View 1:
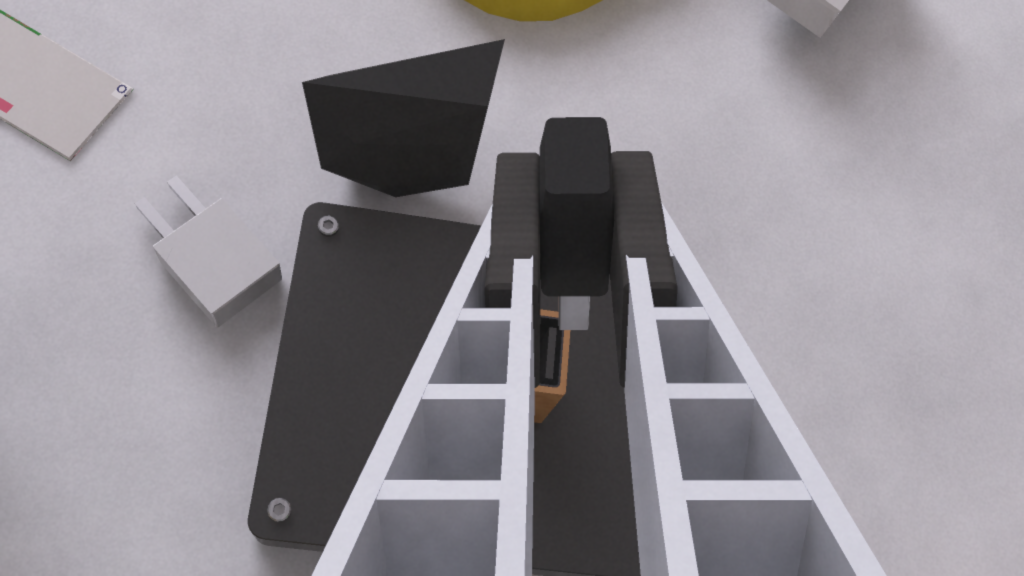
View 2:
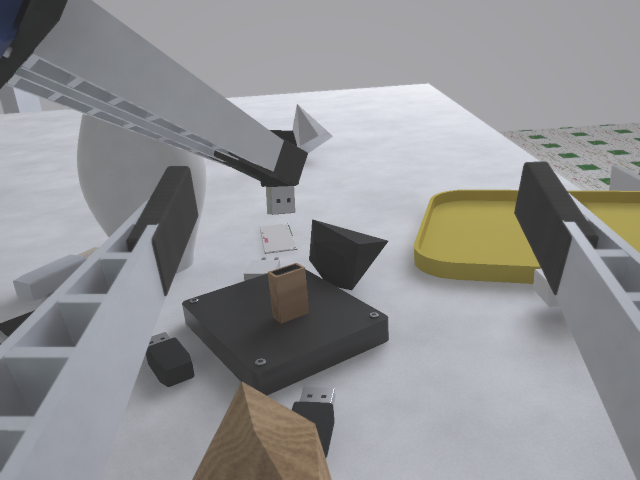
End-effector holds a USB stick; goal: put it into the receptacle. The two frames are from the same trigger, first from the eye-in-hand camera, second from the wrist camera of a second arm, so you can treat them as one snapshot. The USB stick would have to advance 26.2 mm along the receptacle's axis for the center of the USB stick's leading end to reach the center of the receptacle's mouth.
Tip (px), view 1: [572, 296]
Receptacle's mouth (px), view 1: [547, 350]
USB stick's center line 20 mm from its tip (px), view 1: [574, 223]
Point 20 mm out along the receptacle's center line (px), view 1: [569, 315]
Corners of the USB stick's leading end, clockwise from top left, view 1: [558, 264], [586, 264], [588, 330], [558, 330]
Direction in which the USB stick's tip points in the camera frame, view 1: [0.04, 0.51, 0.86]
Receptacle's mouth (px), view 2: [286, 269]
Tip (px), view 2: [281, 213]
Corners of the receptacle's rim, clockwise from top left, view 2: [271, 272], [295, 264], [301, 267], [277, 275]
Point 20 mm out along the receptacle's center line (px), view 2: [282, 228]
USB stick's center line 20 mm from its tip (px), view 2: [279, 167]
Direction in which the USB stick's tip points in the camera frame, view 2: [0.04, 0.99, 0.10]
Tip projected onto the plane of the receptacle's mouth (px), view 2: [287, 268]
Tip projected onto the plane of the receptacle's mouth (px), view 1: [542, 345]

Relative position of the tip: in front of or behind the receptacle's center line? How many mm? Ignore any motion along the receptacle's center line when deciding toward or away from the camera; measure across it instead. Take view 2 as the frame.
1.1 mm behind

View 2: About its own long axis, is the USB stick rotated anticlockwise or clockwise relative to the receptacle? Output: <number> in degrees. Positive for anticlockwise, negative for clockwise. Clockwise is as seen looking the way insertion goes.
4

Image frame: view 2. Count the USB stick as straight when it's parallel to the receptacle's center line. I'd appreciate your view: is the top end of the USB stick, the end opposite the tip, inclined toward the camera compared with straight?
No

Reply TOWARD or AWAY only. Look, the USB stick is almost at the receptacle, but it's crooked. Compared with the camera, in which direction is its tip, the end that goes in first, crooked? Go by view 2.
TOWARD

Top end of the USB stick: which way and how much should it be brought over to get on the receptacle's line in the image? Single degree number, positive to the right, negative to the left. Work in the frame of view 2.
-3°

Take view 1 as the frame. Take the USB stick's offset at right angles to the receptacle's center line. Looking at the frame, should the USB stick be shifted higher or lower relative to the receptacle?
Lower

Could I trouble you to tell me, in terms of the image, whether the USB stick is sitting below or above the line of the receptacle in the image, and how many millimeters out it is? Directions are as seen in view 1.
Above, 0.9 mm
